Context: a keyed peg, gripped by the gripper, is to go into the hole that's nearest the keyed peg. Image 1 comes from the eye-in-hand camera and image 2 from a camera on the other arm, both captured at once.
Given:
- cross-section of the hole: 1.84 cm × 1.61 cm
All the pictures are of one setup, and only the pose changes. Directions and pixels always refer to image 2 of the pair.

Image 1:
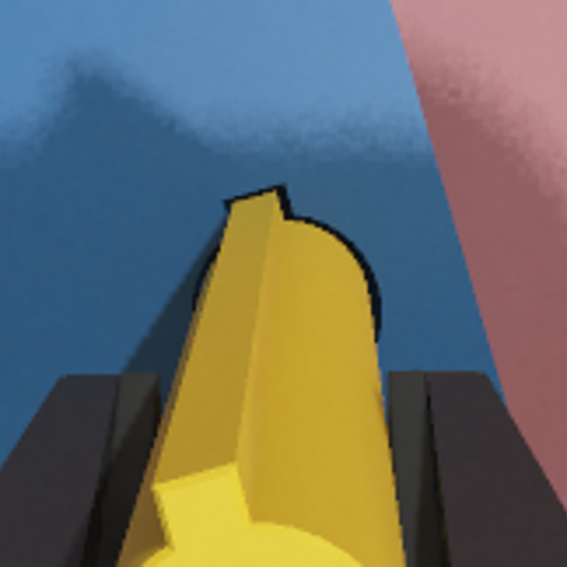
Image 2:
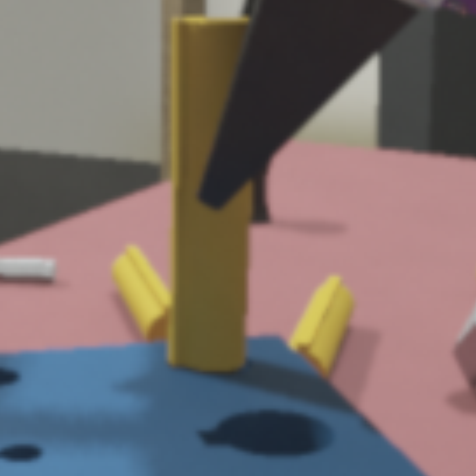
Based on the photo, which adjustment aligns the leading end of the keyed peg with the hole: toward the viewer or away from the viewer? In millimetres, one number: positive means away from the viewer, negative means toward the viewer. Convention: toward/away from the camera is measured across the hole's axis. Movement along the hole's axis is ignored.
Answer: 0.1
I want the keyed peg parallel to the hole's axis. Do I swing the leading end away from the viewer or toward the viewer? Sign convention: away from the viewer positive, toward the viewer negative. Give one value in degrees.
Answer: 0
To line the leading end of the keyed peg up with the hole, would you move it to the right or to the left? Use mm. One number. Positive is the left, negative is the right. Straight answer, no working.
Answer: -0.5
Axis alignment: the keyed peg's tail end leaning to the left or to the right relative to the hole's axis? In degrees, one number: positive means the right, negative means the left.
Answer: 0
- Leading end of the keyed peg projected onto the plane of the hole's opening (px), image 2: (212, 362)

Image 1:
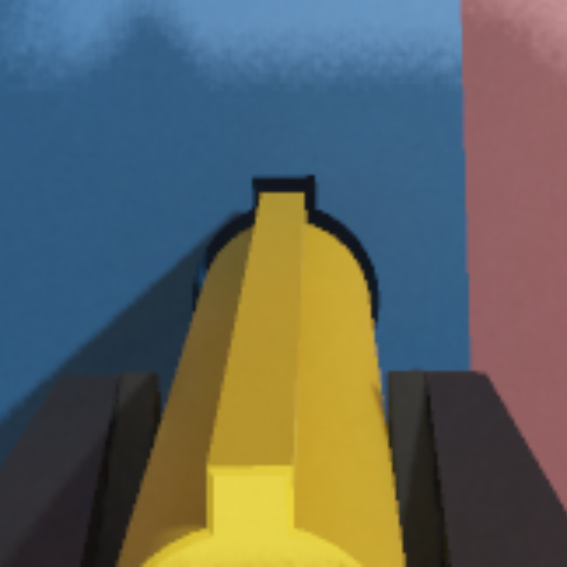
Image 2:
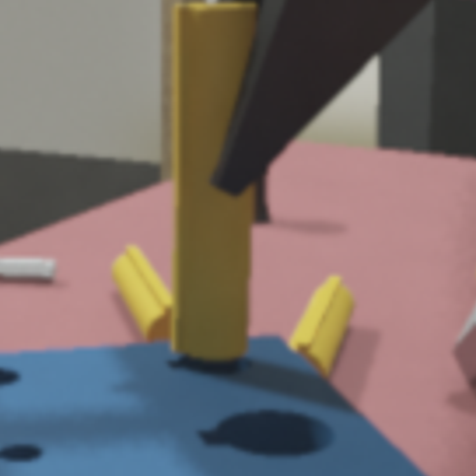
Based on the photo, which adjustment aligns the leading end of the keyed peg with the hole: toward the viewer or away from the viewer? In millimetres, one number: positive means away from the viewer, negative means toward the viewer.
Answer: 0.0
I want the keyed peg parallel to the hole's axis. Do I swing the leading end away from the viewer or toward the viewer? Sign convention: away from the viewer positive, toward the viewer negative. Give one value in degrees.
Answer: 0
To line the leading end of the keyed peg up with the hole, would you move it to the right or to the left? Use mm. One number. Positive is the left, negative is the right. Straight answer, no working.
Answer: 0.0
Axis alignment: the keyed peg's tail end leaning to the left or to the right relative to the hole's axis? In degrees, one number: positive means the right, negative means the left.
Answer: 0
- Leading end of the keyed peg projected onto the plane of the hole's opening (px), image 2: (214, 362)
